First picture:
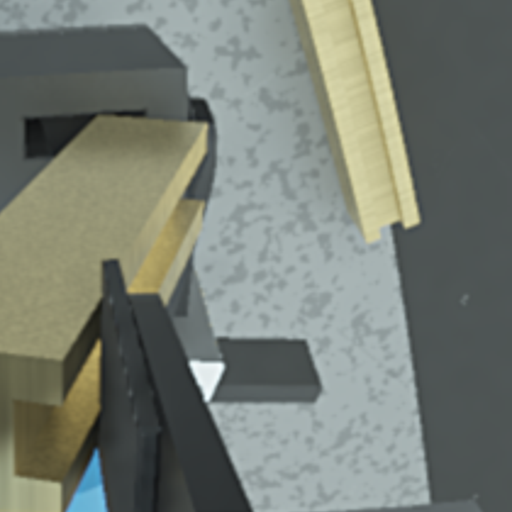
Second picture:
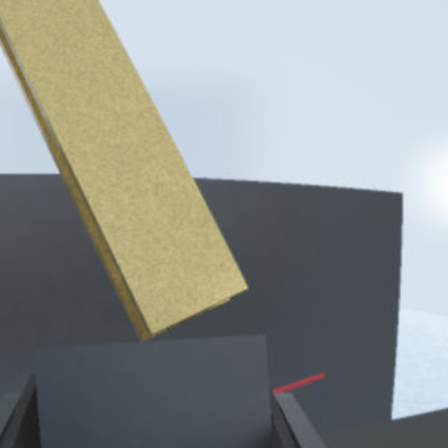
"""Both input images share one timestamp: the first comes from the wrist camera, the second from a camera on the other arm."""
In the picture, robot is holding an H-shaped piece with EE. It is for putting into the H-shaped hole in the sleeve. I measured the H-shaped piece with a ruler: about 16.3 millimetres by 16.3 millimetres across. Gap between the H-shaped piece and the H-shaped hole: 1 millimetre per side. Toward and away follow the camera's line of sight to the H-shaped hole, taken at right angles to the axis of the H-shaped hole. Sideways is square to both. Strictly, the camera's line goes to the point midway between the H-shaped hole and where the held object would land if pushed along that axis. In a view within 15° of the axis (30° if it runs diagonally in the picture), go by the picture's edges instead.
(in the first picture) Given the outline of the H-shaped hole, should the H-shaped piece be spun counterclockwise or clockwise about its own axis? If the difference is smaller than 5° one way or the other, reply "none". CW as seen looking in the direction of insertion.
none

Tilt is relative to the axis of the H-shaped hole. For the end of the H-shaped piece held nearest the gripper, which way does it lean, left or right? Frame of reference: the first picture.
left

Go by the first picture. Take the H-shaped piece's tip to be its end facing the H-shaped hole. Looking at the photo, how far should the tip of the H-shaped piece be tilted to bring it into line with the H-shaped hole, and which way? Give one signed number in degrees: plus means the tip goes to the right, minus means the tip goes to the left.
-19°

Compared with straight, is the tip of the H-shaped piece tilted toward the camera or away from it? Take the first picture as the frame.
The tip is tilted 12° away from the camera.

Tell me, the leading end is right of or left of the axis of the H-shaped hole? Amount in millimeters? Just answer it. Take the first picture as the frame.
8.9 mm right

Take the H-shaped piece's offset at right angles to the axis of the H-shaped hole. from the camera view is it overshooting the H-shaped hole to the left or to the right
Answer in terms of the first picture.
to the right

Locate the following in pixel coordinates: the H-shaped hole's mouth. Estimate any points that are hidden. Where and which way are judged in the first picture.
(86, 172)

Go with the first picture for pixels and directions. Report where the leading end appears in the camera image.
(151, 171)

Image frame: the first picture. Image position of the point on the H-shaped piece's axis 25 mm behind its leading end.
(114, 224)

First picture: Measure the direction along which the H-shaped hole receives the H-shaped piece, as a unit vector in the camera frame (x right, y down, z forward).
[-0.11, -0.37, 0.92]

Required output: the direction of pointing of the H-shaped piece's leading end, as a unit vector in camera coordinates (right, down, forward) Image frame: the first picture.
[0.27, -0.32, 0.91]

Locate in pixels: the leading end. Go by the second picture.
(191, 317)

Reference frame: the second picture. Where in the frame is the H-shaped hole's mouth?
(137, 345)

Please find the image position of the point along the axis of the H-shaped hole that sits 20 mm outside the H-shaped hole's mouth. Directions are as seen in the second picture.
(129, 221)

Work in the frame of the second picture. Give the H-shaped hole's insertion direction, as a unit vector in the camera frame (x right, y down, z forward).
[0.07, 1.00, -0.03]

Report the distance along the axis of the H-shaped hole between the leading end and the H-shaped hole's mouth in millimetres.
4.1 mm

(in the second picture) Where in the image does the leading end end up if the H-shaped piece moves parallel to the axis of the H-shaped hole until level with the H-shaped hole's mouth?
(193, 342)

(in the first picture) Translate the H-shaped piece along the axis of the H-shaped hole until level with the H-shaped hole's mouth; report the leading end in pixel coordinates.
(145, 162)
